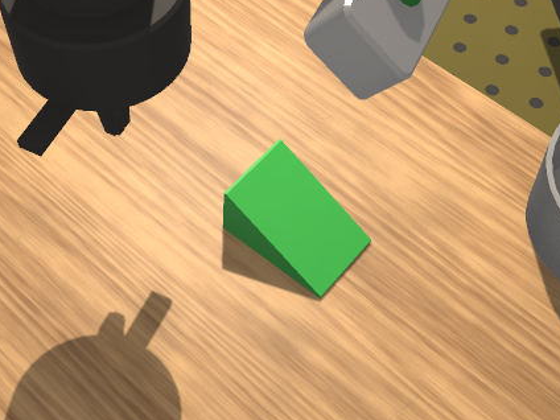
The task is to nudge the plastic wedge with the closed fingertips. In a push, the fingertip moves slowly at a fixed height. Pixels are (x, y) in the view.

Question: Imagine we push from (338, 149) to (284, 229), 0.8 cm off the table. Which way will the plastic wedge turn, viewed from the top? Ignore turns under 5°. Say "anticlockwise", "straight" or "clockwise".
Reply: clockwise
